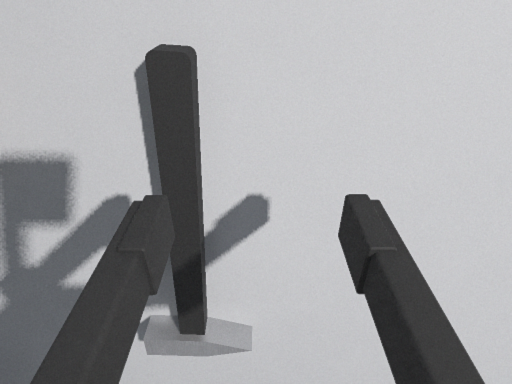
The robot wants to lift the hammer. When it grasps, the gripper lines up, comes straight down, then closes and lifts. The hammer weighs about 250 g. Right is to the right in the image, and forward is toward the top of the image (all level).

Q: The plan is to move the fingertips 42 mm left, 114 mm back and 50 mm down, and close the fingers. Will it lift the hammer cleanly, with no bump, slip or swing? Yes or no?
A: Yes

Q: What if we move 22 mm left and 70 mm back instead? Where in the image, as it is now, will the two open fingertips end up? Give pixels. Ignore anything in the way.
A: [150, 321] and [280, 320]

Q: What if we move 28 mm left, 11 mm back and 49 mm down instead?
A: [144, 177] and [267, 176]

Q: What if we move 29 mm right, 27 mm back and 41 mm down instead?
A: [247, 210] and [368, 209]

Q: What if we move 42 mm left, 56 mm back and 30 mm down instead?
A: [125, 261] and [242, 260]
